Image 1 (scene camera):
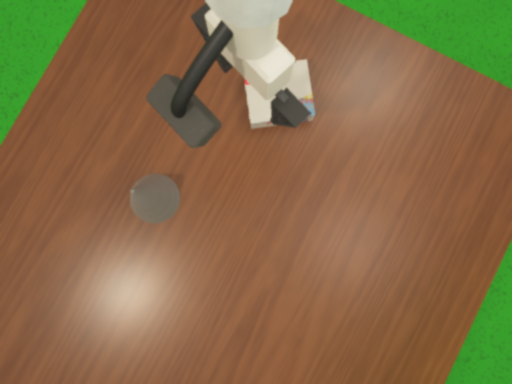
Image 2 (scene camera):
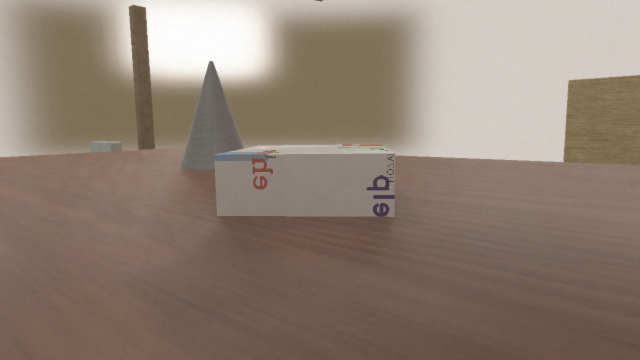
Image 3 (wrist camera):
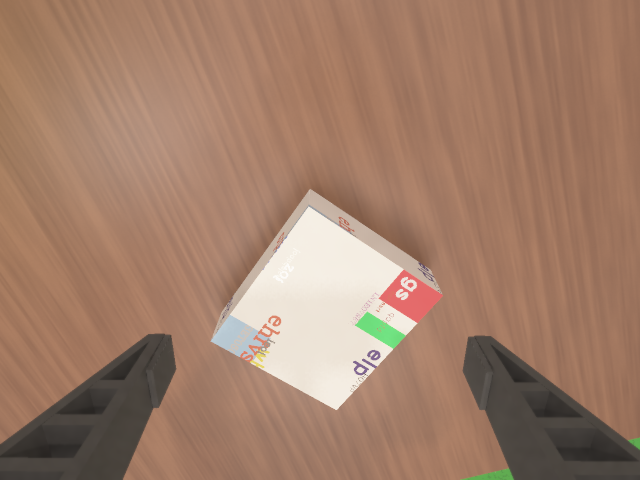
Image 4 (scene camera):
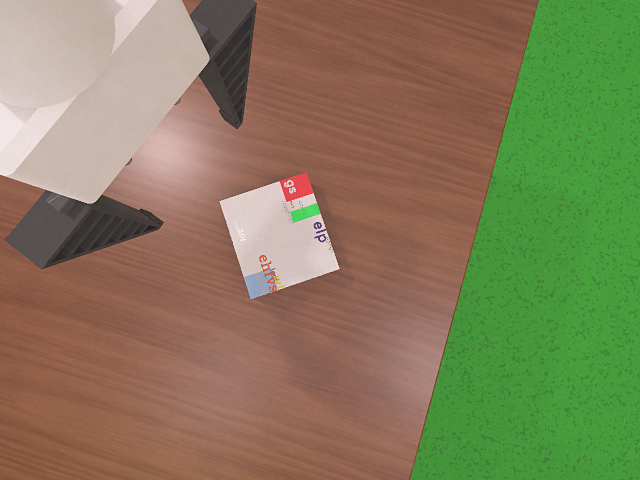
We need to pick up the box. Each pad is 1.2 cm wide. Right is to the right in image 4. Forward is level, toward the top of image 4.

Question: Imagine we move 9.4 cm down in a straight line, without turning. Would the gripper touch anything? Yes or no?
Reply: No
